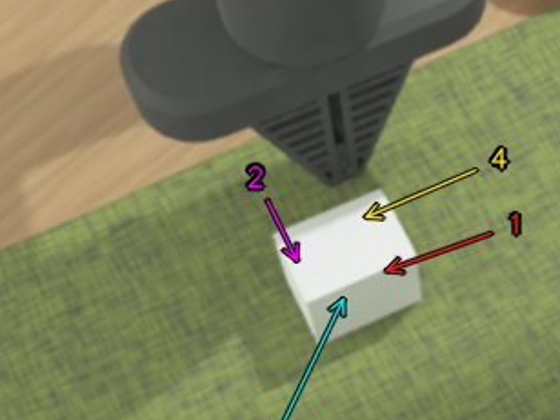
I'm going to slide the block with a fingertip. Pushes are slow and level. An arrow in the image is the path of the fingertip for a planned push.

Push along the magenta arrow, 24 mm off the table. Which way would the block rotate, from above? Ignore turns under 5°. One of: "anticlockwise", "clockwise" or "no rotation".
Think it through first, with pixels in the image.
The push goes from (267, 200) to (296, 260).
In the image, it goes mostly down.
The center of mass is at (349, 267). Projected to the push's height, it's at (348, 263).
The push's line passes left of the center of mass.
Pushing down, left of the center of mass, turns it counterclockwise.
Answer: anticlockwise
